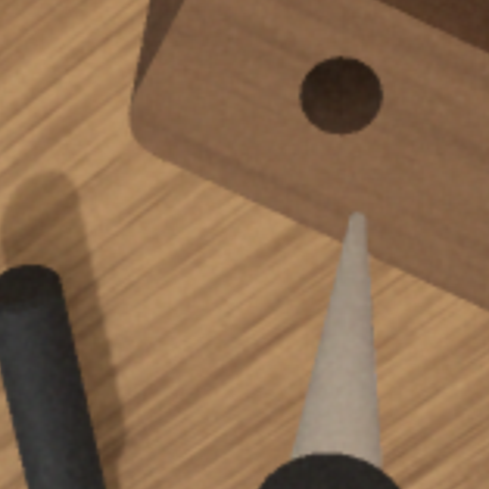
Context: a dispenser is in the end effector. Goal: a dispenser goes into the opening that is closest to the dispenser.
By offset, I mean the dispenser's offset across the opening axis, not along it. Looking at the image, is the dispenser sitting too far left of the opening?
No
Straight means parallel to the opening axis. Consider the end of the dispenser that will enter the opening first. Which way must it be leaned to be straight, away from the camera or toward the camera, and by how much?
Away from the camera, 2.1°
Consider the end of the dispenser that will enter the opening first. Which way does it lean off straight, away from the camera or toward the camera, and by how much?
Toward the camera, 2.1°
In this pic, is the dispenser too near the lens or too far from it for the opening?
Too far
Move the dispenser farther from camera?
No
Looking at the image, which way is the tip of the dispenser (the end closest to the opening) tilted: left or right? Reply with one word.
right
